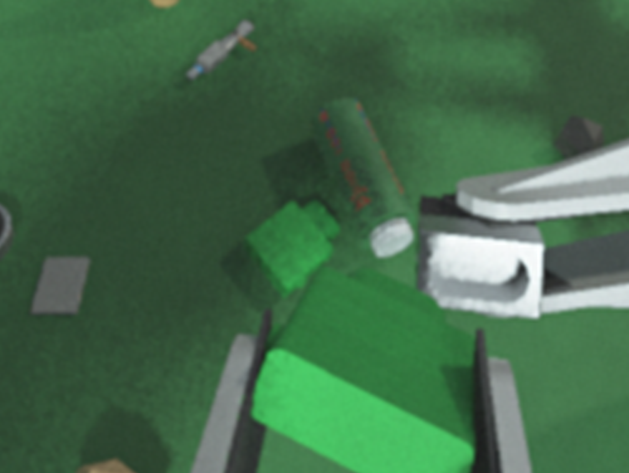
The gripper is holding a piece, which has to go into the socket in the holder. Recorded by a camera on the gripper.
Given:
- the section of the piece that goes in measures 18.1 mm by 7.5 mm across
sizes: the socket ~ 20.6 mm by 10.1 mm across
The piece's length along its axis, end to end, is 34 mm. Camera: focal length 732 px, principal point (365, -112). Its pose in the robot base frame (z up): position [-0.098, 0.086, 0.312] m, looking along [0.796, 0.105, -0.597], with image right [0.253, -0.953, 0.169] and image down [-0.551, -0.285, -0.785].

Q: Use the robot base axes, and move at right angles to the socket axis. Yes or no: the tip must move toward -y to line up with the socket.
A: yes
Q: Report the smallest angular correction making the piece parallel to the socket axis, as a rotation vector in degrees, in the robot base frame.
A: [3, 1, 4]
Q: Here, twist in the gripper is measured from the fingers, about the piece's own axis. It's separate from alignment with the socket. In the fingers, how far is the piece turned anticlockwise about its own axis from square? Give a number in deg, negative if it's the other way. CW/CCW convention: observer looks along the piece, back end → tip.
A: -16
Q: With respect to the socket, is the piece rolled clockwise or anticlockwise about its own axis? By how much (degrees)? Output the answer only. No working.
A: 16° clockwise
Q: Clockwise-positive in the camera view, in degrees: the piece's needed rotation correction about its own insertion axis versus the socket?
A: -16°
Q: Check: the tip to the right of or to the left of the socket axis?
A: left
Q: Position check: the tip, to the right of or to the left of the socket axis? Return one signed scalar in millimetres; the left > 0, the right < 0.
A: 15.7
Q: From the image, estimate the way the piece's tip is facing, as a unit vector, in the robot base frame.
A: [0.77, -0.08, -0.63]
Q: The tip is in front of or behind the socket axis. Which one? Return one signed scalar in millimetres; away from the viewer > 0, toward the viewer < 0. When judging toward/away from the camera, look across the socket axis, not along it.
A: -6.5
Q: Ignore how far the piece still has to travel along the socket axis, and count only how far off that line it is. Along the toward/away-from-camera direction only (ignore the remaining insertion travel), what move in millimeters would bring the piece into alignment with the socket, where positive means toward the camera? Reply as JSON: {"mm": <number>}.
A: {"mm": -6.5}
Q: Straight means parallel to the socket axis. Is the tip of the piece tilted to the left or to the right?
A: The tip is tilted to the right.
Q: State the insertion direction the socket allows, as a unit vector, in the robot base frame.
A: [0.76, 0.00, -0.65]
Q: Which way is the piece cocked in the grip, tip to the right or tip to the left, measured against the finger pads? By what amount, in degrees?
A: 7° right
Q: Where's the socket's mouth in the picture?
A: (478, 274)
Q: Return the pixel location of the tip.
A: (394, 302)
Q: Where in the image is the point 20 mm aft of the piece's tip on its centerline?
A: (376, 367)
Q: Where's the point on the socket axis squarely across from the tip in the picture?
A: (489, 343)
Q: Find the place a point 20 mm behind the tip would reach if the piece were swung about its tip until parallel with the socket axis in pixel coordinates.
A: (388, 369)
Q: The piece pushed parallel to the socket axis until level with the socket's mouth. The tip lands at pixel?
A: (400, 241)
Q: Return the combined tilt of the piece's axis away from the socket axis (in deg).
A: 5
